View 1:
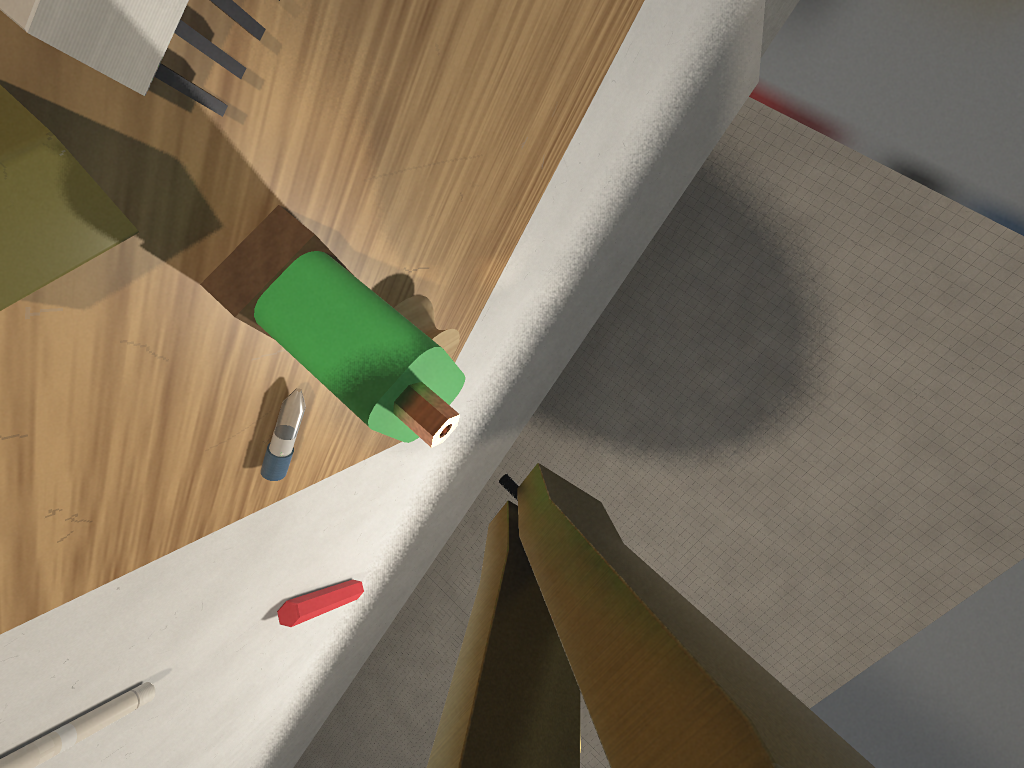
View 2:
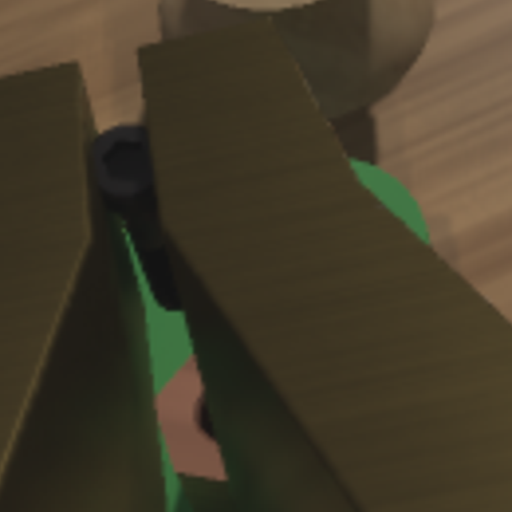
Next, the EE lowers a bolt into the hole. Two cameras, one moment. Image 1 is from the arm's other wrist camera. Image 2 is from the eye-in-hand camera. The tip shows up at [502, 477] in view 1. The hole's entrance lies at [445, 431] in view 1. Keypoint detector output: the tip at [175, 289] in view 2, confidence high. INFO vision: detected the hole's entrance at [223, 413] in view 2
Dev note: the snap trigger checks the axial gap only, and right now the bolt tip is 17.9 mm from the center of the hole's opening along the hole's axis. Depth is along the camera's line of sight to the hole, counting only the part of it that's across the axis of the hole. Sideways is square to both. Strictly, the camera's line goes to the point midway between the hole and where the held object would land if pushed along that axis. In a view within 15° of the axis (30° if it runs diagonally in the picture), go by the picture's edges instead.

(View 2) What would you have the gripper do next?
Swing the bolt's rear end 6.2 degrees away from the camera, pivoting on its tip. Shift the bolt 1.1 mm toward the camera. Then slide it straight in.
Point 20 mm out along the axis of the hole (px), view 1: [507, 485]
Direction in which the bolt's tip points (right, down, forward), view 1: [-0.70, -0.63, 0.35]
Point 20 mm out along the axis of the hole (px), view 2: [173, 291]
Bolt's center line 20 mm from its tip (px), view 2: [128, 167]
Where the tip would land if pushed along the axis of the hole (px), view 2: [219, 398]
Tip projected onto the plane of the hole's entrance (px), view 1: [448, 430]
